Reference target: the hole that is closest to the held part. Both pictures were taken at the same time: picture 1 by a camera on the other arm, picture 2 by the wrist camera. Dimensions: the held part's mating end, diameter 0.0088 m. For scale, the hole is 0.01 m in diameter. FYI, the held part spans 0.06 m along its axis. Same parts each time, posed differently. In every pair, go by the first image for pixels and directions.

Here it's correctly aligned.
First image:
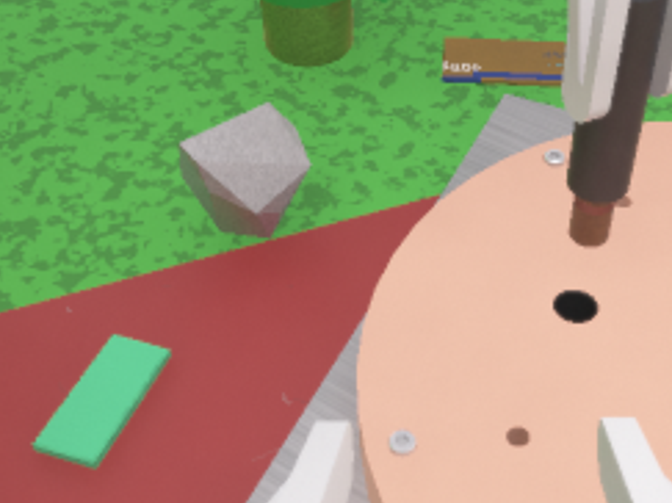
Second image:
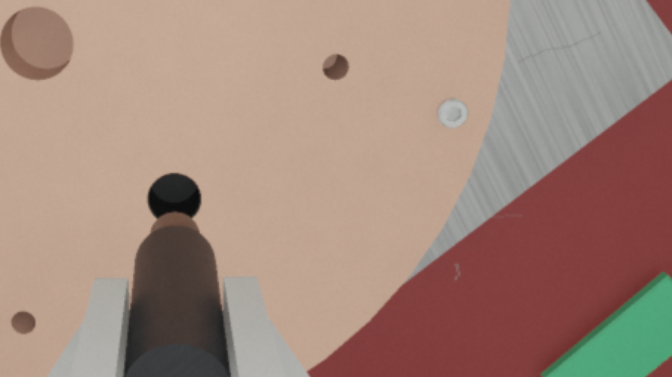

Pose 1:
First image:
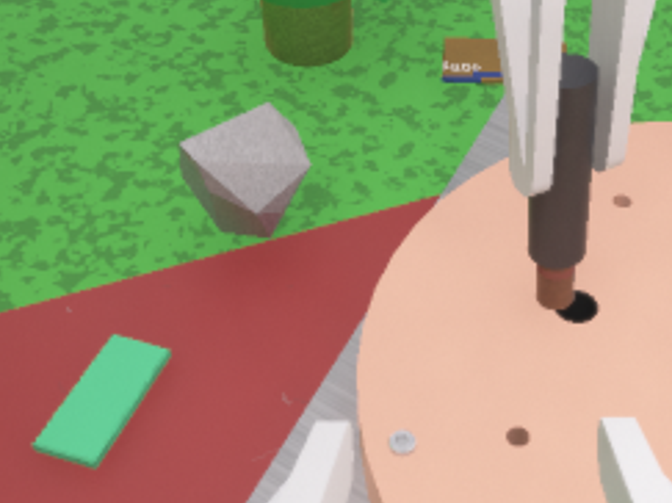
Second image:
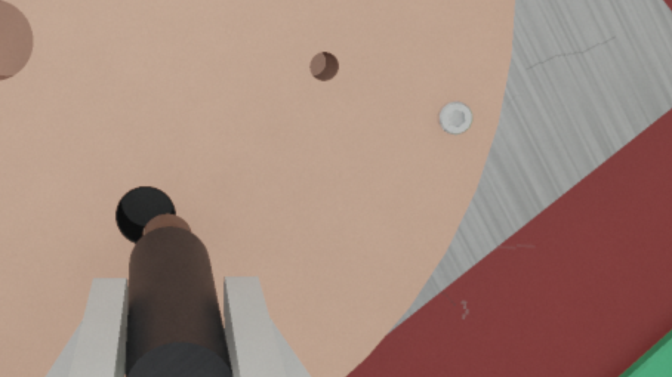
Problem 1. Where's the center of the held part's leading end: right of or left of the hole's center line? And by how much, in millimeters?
left, 5.2 mm
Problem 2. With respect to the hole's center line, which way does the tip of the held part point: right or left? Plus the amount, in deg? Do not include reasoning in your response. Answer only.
right, 4°
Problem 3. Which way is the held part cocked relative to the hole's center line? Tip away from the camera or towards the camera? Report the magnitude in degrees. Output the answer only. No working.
towards, 3°
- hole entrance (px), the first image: (575, 306)
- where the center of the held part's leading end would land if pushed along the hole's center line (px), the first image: (554, 301)

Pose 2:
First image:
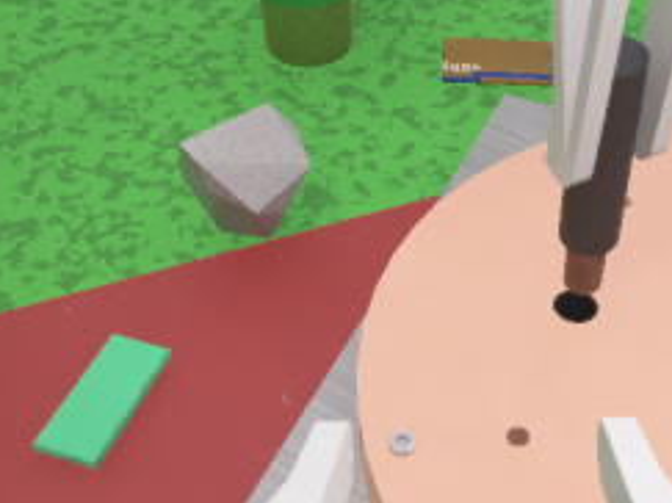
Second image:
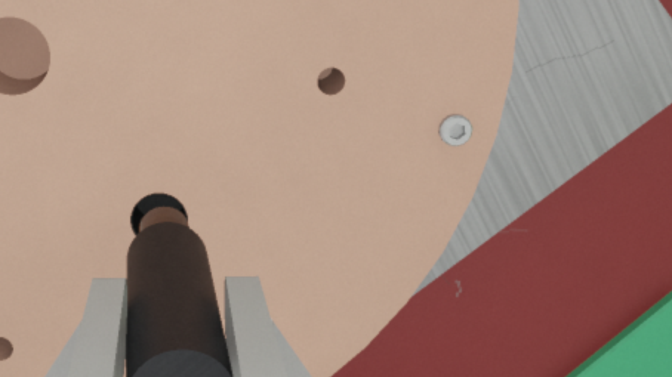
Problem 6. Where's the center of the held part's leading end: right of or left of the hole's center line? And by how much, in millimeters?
right, 0.5 mm
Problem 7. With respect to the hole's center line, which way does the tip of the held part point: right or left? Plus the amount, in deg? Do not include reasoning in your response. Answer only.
right, 2°
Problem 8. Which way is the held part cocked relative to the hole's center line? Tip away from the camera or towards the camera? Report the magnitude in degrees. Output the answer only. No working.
away, 2°
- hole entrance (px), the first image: (575, 306)
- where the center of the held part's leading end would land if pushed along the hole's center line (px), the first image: (576, 313)

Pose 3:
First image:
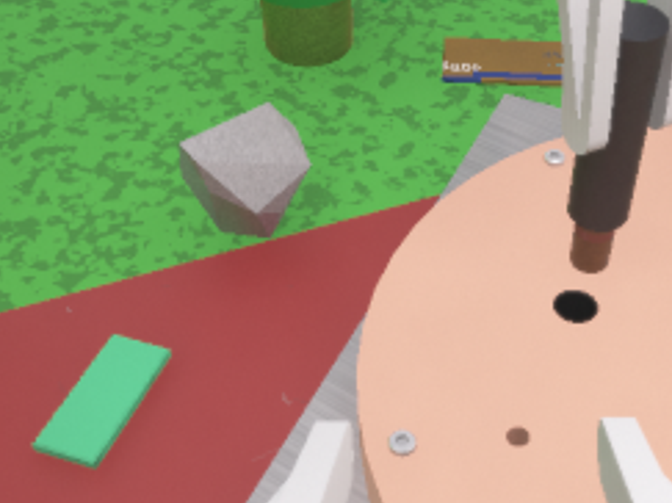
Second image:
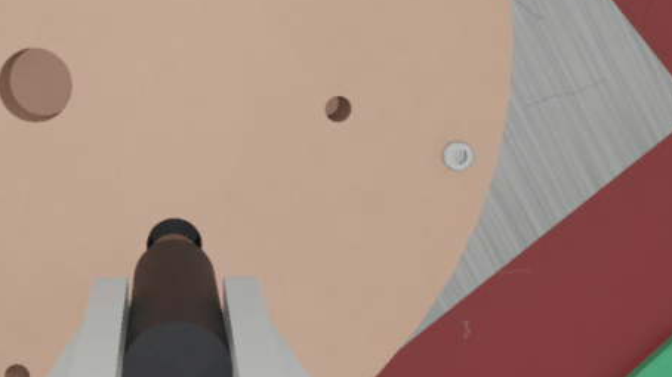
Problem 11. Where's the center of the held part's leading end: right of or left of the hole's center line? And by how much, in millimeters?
right, 1.1 mm
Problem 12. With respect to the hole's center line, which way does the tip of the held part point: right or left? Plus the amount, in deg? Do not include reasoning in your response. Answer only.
0°
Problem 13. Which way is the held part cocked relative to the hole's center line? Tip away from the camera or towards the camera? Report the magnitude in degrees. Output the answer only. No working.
0°
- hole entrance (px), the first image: (575, 306)
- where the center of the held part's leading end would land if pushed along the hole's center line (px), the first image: (579, 309)

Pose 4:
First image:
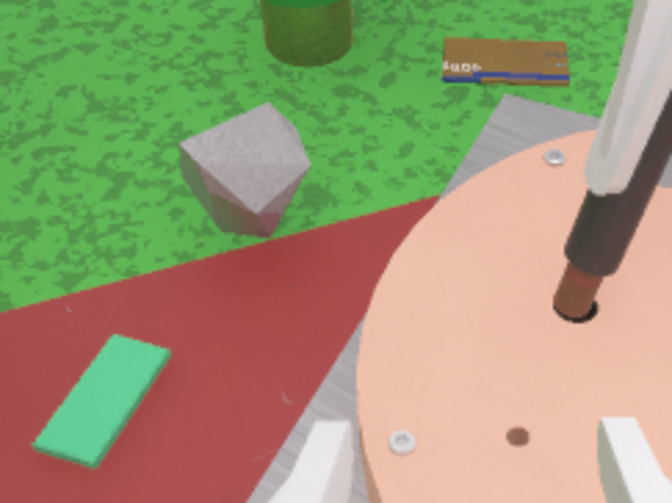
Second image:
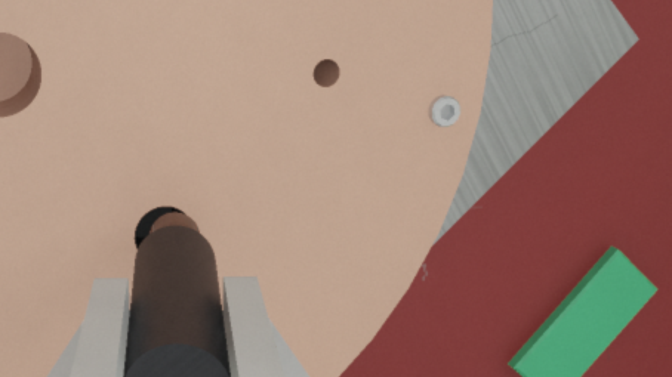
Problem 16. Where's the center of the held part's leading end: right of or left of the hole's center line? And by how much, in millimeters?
left, 1.2 mm
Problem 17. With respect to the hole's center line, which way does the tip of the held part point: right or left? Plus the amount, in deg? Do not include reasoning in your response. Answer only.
left, 11°
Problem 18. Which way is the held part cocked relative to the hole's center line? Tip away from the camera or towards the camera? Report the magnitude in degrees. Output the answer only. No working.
towards, 9°
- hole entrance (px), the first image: (575, 306)
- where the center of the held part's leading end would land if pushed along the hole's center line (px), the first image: (569, 308)
